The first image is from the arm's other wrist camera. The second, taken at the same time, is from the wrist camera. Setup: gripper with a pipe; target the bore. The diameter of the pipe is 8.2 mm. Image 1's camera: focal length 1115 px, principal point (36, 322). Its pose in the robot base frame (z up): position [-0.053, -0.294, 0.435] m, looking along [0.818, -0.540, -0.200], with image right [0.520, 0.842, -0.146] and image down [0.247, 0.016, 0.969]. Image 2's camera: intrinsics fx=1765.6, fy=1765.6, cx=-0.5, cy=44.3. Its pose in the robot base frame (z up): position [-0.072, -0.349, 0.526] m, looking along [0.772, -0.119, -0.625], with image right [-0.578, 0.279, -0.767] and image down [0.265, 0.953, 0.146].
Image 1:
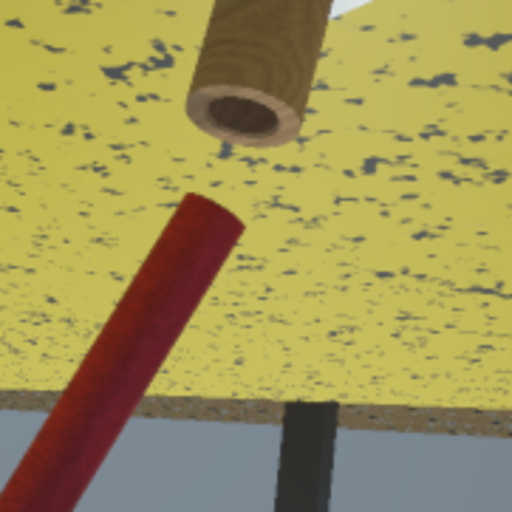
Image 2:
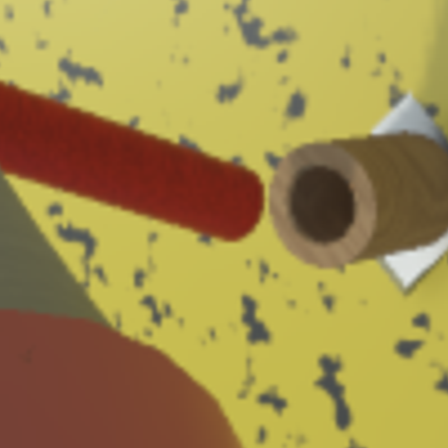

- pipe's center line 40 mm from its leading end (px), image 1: (35, 503)

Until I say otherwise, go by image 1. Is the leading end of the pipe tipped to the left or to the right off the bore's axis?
right

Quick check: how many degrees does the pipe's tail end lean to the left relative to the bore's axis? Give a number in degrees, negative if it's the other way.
+16

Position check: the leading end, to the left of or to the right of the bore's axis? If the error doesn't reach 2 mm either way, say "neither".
neither

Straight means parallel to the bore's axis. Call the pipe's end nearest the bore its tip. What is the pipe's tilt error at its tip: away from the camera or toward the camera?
The tip is off by 9° toward the camera.
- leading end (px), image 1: (215, 211)
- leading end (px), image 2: (235, 204)
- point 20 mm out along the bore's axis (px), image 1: (200, 272)
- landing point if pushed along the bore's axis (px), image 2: (292, 194)
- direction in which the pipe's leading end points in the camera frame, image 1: [0.53, -0.85, 0.08]

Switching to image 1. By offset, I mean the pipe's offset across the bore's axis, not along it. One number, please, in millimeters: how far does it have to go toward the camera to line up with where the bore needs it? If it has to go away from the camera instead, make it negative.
+3.7 mm

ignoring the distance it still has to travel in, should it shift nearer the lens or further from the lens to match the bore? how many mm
nearer the lens, 3.7 mm
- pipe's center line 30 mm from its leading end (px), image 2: (30, 136)
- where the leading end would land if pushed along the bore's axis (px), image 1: (236, 132)
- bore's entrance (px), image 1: (242, 118)
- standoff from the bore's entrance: 10.7 mm
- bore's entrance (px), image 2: (320, 205)
